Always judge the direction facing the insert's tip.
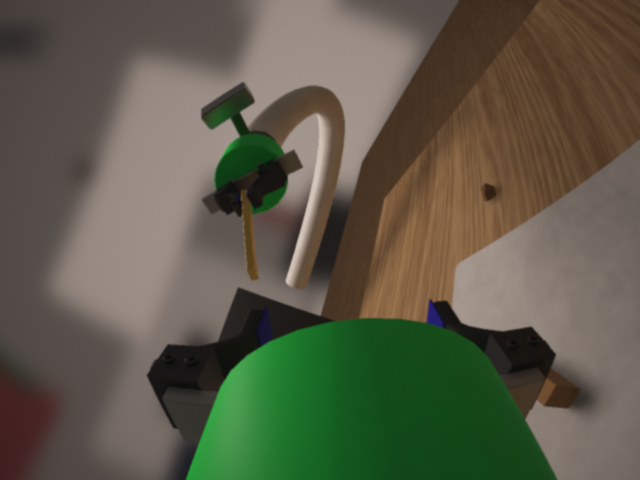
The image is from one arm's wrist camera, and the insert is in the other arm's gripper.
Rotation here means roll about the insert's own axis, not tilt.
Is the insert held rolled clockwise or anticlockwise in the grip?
clockwise
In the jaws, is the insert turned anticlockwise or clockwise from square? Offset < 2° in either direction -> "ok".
clockwise
